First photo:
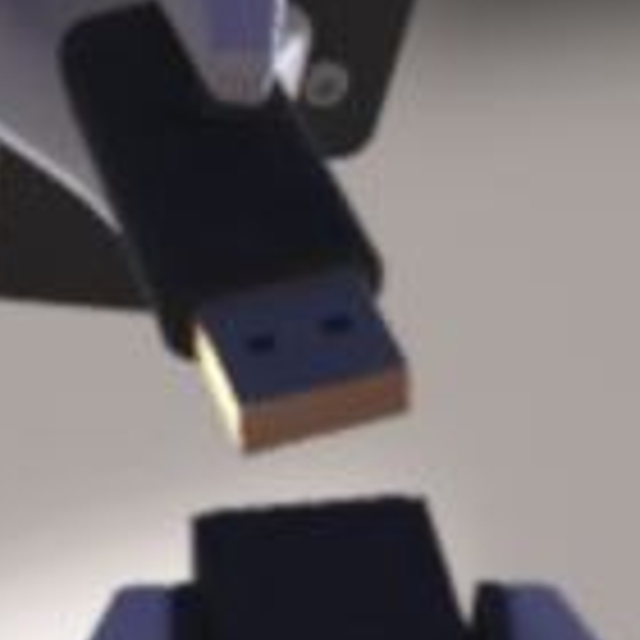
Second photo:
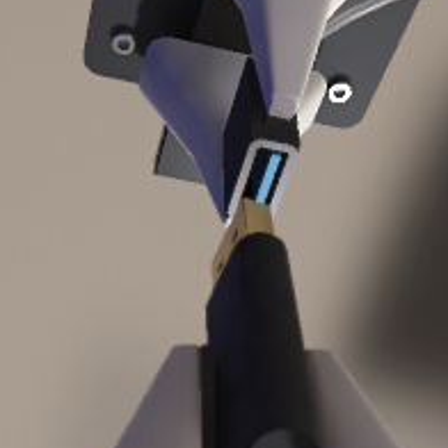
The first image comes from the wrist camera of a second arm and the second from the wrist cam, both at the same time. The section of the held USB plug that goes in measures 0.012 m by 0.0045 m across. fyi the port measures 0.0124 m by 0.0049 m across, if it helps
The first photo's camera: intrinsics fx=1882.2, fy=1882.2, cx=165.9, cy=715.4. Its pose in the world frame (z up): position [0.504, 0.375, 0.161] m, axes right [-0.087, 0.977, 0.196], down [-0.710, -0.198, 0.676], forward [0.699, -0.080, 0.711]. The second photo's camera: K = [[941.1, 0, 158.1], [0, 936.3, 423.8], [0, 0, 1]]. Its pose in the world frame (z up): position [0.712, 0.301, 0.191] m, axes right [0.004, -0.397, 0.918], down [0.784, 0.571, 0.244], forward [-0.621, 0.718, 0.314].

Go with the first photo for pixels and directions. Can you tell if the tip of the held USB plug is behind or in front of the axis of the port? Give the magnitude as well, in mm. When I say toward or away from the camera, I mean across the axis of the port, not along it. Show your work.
The first photo: leading end at [326, 412], port at [303, 543]
The second photo: leading end at [240, 235], port at [261, 184]
Let g be the gap along the axis, d the offset away from the first photo's camera, and s the offset to the right in the first photo
s ≈ 3.6 mm
In the first photo it looks 8.1 mm out along the axis: 0.7 g - 0.72 d + 0.02 s = 8.1
In the second photo it looks 7.0 mm out along the axis: 0.57 g + 0.48 d + 0.67 s = 7.0
Solving: g = 9.6 mm, d = -1.8 mm
Answer: in front, 1.8 mm

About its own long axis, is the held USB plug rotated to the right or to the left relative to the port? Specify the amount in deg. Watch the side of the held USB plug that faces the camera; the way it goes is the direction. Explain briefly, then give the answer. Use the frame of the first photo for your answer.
Across its leading end, its midline runs from [239, 435] to [412, 389]
Matched to the port, that would run from [238, 426] to [411, 398]
So it's rolled about 7° to the left
Answer: left, 7°

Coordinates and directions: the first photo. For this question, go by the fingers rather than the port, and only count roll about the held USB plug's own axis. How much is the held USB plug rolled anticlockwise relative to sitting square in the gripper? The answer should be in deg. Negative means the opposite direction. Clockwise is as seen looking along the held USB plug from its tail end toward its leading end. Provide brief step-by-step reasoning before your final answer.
Across its leading end, its midline runs from [239, 435] to [412, 389]
Square in the fingers, that would run from [241, 412] to [408, 412]
So it's rolled about 19° clockwise
Answer: -19

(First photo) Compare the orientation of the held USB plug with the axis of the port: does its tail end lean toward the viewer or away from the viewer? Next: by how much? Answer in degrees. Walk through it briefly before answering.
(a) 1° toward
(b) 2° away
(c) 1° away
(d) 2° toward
Leading end at [326, 412]
50 mm back along its center line: [148, 43]
If it were straight, that would be at [217, 37]
The difference has a component of 16.8 px toward the viewer
At about 10.99 px/mm, that's 16.8 / 10.99 = 1.5 mm
Its tail end leans asin(1.5 / 50) = 2° that way, so its leading end points away from the viewer
Answer: d

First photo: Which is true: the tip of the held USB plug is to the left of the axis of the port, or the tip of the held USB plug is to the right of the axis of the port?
right

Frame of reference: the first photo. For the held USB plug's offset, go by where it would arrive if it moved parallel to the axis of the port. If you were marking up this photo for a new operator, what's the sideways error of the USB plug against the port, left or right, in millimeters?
Right, 3.6 mm

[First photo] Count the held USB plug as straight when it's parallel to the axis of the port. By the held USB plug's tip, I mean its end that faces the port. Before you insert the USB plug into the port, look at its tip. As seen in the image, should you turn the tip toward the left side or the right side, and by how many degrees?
The left side, 7 degrees

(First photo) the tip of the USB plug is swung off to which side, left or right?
right

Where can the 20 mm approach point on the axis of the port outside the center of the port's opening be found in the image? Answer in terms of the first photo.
[254, 353]

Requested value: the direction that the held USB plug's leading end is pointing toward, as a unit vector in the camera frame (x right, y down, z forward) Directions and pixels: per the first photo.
[0.24, 0.72, -0.65]

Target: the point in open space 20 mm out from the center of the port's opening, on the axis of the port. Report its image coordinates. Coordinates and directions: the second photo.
[267, 268]

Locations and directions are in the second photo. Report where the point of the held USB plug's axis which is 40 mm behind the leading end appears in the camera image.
[260, 416]

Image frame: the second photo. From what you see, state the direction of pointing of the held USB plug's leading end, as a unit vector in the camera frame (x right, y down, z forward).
[0.01, -0.67, 0.74]

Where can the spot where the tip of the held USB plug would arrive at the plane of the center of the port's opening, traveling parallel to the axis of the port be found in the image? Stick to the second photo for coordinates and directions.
[238, 196]

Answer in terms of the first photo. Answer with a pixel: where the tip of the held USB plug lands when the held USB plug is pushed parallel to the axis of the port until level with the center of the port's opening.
[353, 507]

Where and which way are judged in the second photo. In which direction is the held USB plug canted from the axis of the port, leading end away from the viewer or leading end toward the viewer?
away

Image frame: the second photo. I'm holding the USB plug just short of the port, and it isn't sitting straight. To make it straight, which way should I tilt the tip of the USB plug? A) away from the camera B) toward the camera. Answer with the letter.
B
